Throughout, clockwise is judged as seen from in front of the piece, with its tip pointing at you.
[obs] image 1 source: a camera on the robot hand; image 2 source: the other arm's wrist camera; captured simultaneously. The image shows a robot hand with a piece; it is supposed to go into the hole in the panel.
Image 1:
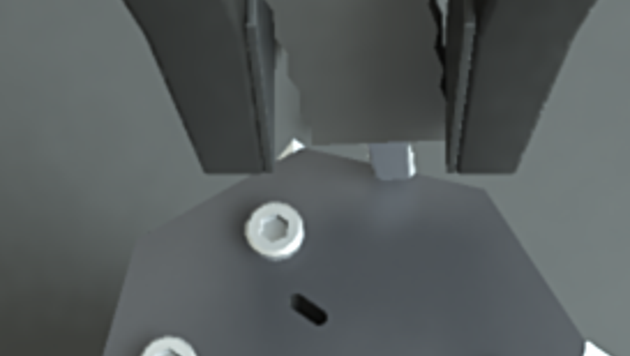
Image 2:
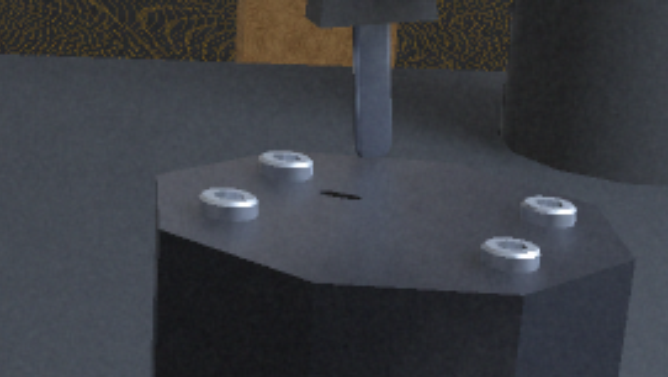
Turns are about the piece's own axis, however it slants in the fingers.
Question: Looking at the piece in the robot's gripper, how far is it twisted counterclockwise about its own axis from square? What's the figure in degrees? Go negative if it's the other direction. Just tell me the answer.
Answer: 0
